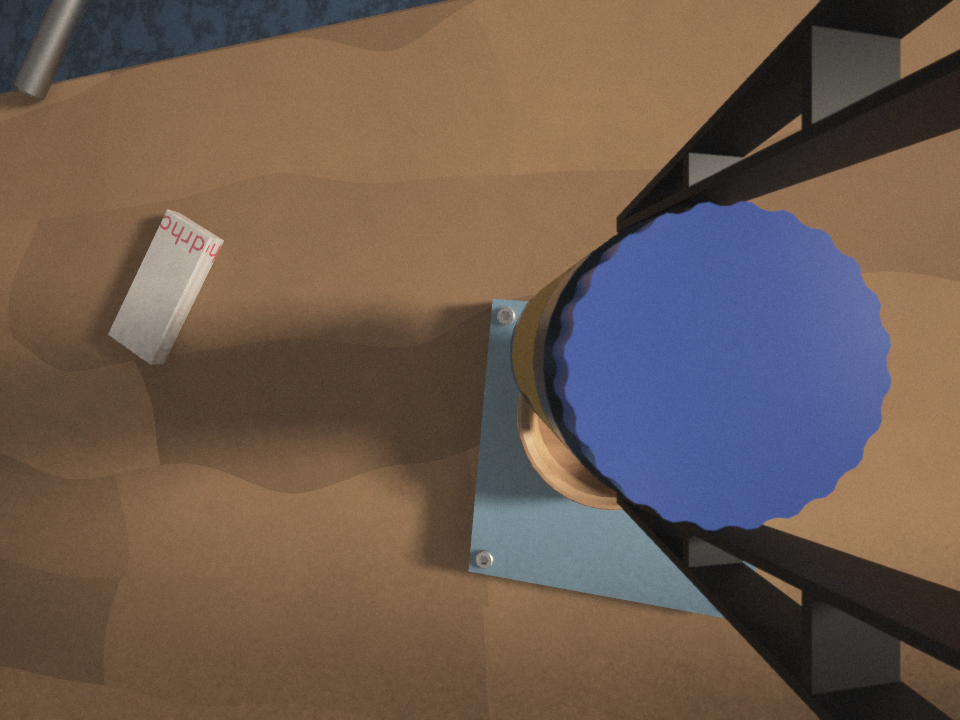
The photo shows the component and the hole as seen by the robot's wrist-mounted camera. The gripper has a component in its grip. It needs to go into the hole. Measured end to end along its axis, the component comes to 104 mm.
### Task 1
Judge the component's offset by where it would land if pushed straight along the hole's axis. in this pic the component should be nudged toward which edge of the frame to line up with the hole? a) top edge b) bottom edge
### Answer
b

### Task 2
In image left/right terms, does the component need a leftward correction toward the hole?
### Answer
No

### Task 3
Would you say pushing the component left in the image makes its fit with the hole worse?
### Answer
Yes

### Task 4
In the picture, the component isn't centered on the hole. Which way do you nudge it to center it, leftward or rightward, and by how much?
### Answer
Rightward, 5.0 mm

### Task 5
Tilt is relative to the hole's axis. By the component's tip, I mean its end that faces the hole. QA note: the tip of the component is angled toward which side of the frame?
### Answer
Left

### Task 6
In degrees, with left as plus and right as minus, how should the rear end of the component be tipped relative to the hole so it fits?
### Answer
+16°
